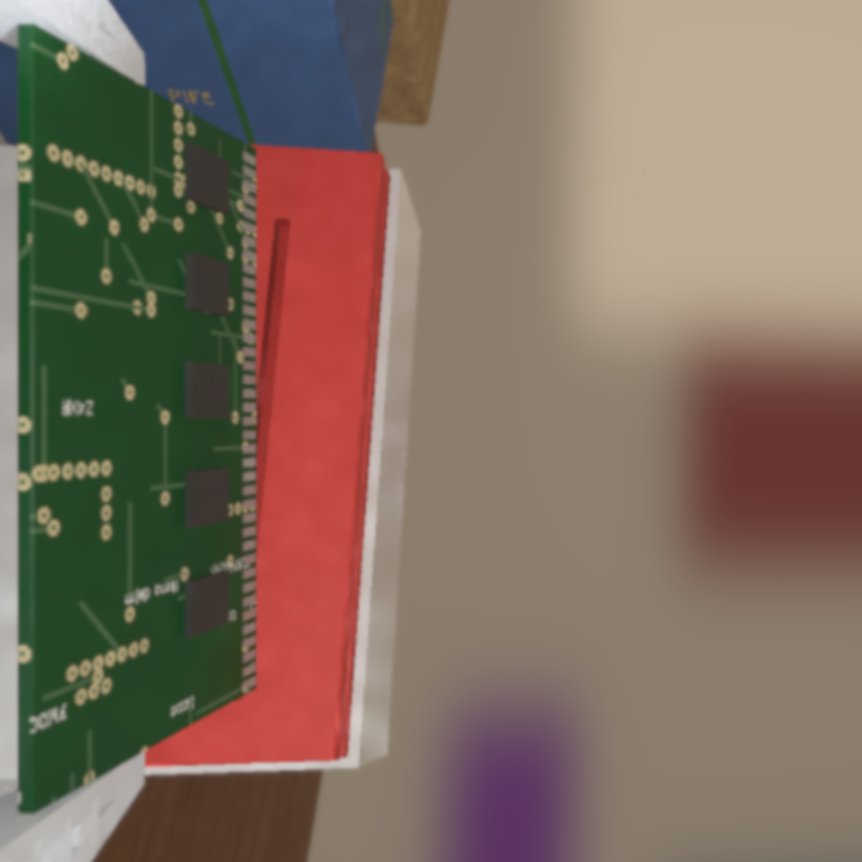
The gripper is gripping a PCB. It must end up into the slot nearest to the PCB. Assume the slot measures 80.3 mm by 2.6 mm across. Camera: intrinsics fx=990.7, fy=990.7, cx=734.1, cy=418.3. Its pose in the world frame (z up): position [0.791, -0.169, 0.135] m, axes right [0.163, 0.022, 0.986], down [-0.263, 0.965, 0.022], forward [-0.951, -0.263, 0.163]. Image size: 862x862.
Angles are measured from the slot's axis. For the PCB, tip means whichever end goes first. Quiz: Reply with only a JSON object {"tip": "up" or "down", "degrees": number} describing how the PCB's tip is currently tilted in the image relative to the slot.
{"tip": "up", "degrees": 15}

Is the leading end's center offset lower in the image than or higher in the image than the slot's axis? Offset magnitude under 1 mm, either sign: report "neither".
neither

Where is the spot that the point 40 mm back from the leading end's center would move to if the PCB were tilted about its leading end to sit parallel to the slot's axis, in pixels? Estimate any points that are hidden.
[140, 326]

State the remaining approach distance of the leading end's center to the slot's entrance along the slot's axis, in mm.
16.8 mm

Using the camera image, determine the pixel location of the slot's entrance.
[259, 444]

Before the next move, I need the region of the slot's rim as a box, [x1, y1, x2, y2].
[225, 222, 290, 695]

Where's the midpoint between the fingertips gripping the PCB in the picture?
[126, 418]

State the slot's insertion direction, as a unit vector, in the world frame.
[-1.00, -0.01, 0.00]

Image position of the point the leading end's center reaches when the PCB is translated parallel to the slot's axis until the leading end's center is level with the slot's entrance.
[282, 444]

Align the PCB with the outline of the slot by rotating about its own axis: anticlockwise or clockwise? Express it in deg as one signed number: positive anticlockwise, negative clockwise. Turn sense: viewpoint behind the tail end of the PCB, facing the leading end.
0

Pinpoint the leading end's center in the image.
[251, 418]

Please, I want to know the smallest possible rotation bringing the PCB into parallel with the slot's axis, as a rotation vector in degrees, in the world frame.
[0, -9, -15]

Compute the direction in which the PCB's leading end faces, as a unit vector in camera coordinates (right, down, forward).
[0.00, 0.00, 1.00]

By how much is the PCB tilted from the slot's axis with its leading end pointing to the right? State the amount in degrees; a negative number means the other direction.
9

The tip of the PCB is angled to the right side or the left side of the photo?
It is angled to the right side.

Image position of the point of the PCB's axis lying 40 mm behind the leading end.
[69, 418]
